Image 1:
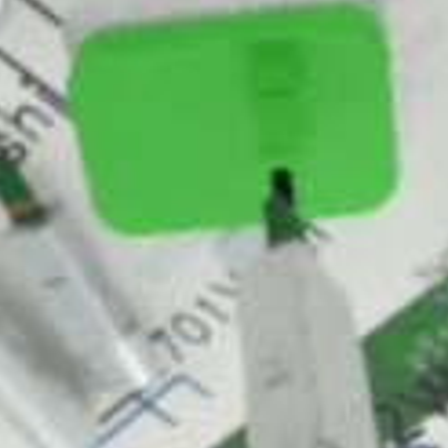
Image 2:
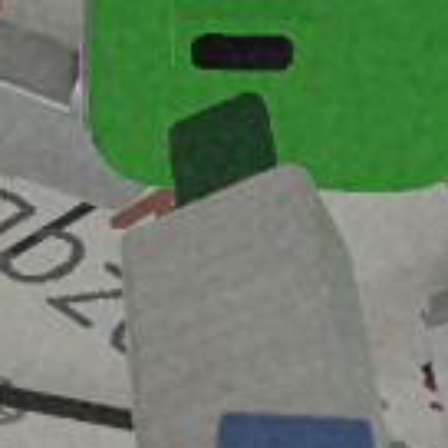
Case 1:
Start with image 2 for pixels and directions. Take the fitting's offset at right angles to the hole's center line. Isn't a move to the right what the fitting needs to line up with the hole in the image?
Yes
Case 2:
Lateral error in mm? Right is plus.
-3 mm
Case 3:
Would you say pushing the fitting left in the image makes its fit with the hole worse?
Yes
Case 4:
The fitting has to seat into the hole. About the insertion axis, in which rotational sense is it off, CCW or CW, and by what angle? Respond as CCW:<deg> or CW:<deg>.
CCW:28
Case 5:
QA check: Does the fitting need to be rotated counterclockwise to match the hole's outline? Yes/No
No
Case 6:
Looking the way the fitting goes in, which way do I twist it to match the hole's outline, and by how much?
Clockwise, 28°
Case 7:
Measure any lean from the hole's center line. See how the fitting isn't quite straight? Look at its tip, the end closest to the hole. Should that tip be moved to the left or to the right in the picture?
Right
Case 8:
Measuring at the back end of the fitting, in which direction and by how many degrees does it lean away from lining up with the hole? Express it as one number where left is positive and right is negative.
-2°
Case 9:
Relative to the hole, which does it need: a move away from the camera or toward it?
away
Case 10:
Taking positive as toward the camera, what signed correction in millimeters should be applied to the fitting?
-1 mm
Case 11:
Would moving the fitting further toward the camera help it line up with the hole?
No
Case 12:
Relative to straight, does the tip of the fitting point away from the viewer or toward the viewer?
away
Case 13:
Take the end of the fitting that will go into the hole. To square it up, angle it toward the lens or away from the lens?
Toward the lens
